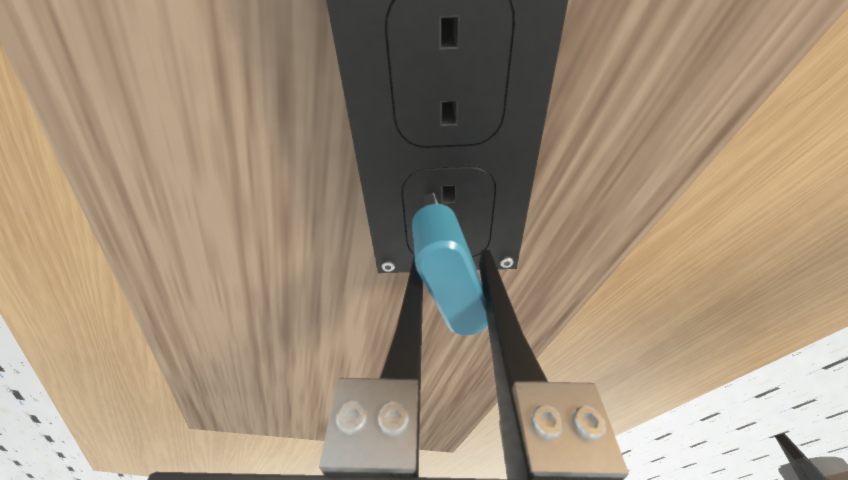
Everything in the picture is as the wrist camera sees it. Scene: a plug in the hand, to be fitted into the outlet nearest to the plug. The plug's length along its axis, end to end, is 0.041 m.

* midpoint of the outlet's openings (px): (448, 218)
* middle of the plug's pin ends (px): (441, 223)
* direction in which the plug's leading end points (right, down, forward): [-0.07, -0.57, 0.82]
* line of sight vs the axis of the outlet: 36°
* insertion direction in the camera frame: [0.00, -0.65, 0.76]
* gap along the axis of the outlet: 3 mm
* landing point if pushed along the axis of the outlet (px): (440, 219)
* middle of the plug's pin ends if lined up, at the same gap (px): (448, 222)
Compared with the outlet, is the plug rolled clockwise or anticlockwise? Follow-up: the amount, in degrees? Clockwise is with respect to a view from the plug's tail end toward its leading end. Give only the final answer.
19° anticlockwise
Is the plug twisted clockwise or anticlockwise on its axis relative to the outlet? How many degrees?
19° anticlockwise
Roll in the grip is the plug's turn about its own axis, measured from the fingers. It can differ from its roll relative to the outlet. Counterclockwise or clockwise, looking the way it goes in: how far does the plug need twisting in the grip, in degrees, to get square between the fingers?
clockwise, 22 degrees
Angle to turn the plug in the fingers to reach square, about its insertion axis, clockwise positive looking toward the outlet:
+22°
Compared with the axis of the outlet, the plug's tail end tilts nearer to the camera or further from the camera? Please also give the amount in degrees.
5° nearer
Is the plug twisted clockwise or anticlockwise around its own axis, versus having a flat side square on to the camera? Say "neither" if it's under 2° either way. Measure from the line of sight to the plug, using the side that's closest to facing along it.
anticlockwise
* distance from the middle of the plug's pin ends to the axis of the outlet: 3 mm
